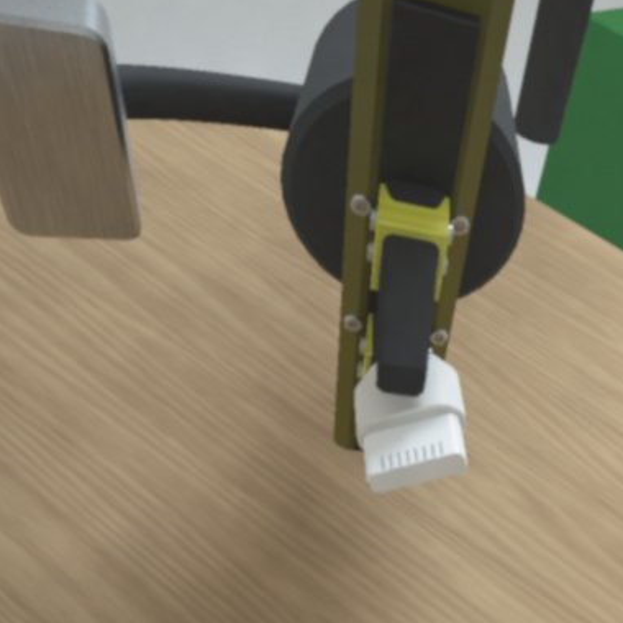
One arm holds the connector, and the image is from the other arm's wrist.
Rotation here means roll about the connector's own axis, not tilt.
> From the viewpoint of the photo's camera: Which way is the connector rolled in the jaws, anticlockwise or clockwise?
anticlockwise
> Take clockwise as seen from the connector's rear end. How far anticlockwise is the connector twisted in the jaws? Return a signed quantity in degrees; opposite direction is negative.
-24
